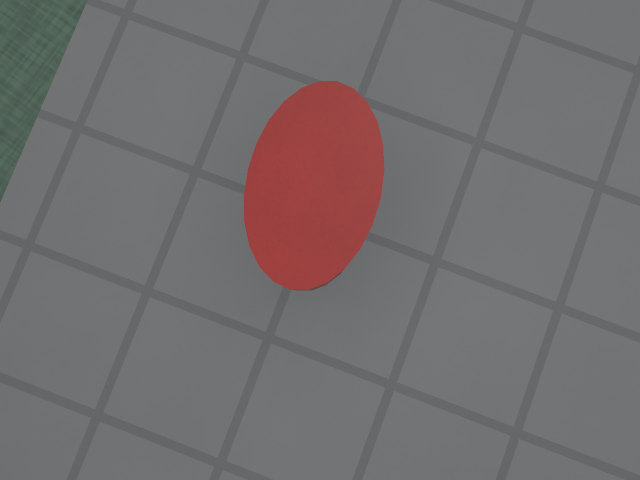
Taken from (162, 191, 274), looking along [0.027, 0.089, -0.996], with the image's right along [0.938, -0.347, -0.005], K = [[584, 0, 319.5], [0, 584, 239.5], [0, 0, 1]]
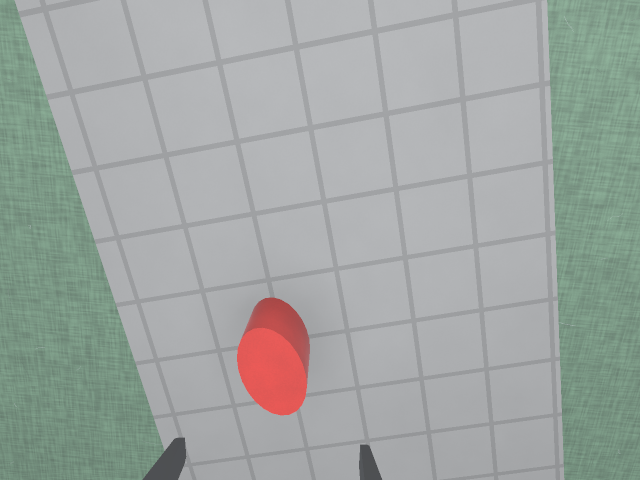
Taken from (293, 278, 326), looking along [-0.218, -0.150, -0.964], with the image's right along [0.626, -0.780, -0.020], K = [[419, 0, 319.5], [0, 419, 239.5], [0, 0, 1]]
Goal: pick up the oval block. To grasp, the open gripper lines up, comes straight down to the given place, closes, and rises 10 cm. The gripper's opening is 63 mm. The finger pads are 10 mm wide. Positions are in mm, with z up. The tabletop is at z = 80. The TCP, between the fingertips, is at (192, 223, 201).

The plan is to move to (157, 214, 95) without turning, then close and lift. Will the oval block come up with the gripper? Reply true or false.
true

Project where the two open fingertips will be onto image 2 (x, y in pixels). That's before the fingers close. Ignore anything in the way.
(222, 365) and (322, 369)

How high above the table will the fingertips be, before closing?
15 mm

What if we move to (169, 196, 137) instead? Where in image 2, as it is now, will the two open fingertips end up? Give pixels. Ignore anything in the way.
(243, 412) and (362, 417)

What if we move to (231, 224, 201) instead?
(246, 370) and (431, 377)

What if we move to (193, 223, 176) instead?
(206, 401) and (356, 406)

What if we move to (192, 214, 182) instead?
(217, 423) and (371, 428)

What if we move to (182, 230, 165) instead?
(186, 393) and (327, 398)

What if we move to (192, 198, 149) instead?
(263, 396) and (391, 400)
